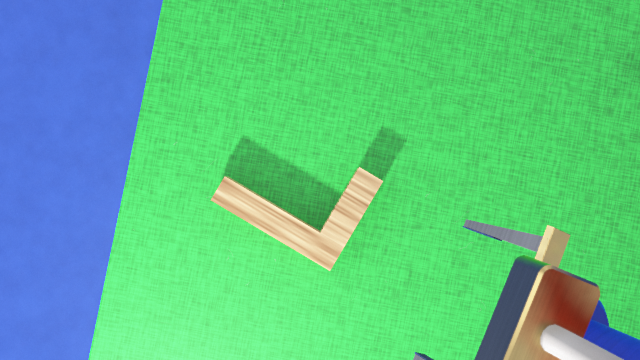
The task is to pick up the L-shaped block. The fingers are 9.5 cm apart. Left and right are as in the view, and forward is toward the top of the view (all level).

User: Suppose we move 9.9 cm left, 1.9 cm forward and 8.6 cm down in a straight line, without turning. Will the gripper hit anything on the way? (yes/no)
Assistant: no
